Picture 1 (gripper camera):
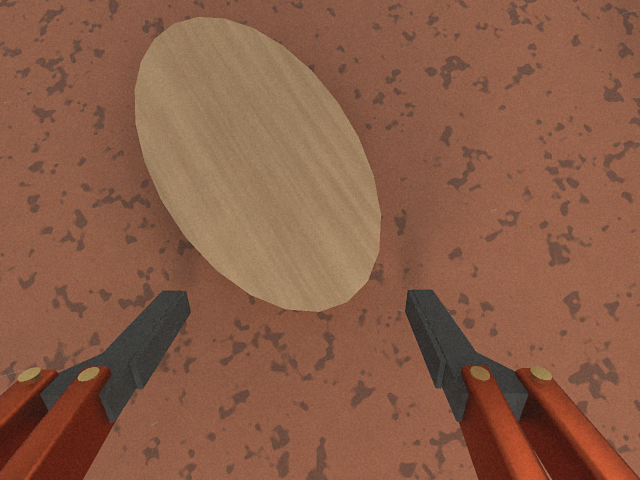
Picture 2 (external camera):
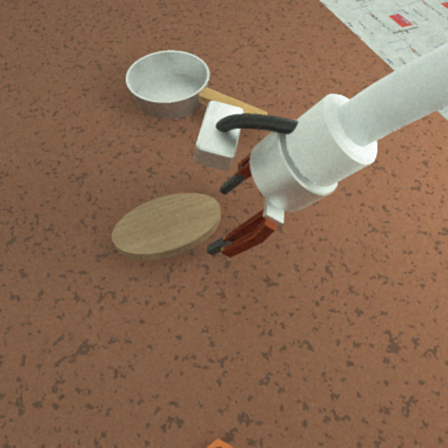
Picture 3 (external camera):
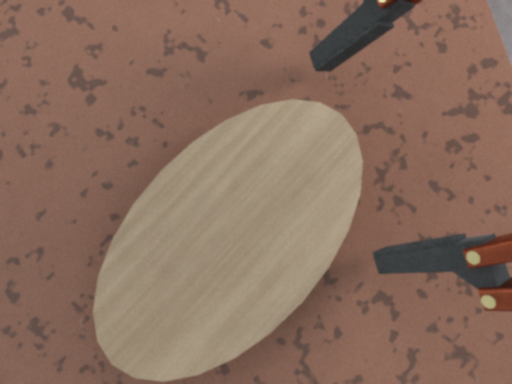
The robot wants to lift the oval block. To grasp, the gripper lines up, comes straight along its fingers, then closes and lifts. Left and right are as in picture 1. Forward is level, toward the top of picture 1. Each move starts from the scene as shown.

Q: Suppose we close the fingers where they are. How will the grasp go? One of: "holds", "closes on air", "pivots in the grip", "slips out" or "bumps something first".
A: slips out

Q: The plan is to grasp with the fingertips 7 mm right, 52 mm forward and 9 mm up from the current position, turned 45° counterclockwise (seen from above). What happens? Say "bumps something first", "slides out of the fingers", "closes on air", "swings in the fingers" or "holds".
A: bumps something first

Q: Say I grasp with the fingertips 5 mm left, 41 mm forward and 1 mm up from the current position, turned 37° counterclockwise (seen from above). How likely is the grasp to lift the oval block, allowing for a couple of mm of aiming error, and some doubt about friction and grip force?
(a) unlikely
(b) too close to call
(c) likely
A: c
